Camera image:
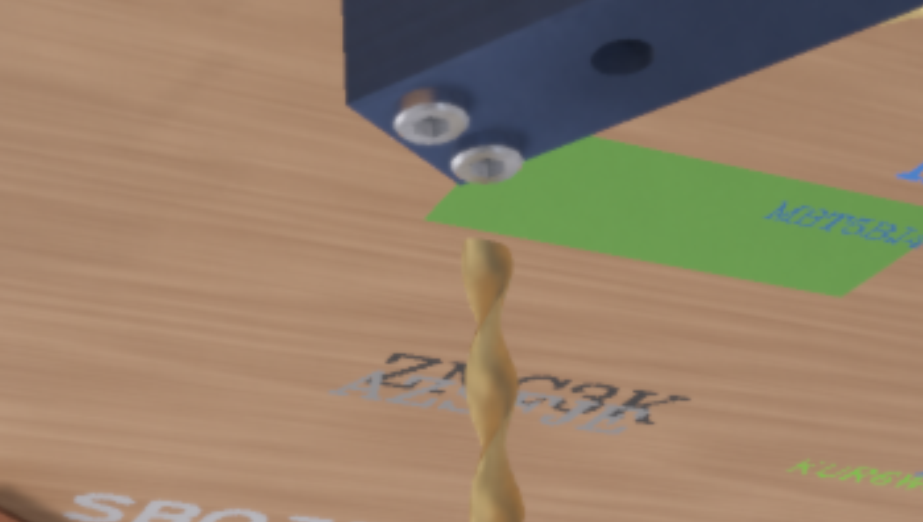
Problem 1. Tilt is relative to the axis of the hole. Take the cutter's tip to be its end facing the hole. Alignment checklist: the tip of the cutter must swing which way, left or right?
left
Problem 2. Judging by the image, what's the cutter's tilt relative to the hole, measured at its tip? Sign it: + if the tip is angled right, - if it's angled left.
2°
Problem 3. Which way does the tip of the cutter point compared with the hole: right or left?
Right
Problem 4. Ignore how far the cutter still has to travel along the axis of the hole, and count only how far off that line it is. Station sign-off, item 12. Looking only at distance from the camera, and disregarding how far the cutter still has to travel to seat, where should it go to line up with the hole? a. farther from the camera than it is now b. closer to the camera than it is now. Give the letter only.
b
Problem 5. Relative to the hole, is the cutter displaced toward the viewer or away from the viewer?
Away from the viewer
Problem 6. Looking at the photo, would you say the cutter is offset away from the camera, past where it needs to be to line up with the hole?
Yes
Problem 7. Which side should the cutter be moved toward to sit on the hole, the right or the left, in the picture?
right
